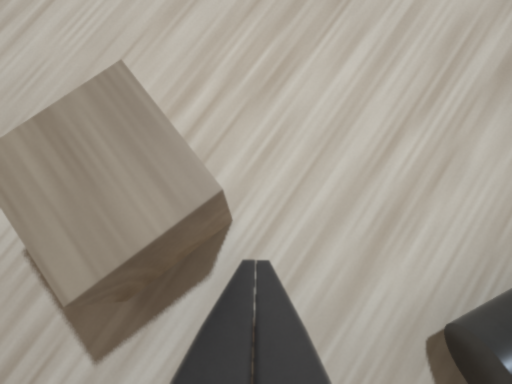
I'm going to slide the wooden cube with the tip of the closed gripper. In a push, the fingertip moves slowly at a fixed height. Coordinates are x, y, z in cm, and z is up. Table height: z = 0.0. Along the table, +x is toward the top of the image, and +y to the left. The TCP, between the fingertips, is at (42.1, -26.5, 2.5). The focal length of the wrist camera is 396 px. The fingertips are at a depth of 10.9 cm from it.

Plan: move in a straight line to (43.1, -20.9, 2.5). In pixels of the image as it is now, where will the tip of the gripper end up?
(57, 240)

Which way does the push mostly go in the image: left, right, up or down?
left

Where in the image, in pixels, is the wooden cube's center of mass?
(124, 194)

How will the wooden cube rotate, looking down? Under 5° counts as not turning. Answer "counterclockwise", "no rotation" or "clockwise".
clockwise
